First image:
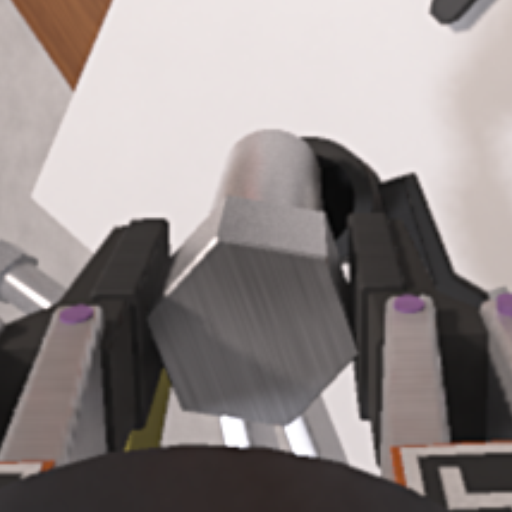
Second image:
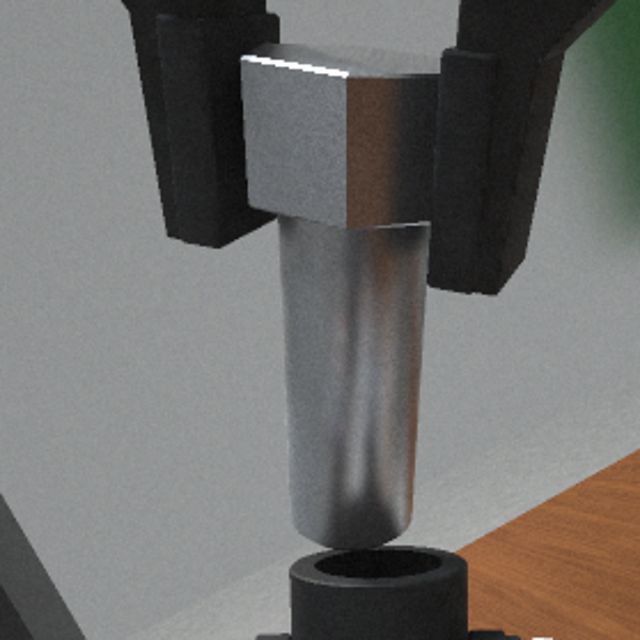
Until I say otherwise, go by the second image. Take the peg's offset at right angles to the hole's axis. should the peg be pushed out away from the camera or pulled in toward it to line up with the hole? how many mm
pulled in toward the camera, 9 mm

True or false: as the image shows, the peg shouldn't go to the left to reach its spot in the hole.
True

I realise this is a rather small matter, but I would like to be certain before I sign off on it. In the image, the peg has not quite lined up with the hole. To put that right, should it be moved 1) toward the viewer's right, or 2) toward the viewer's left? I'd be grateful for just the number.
1

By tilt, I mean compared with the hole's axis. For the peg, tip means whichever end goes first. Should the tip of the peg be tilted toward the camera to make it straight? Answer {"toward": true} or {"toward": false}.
{"toward": true}

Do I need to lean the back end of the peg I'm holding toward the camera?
No.

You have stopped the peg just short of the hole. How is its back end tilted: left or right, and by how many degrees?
Right, 2°
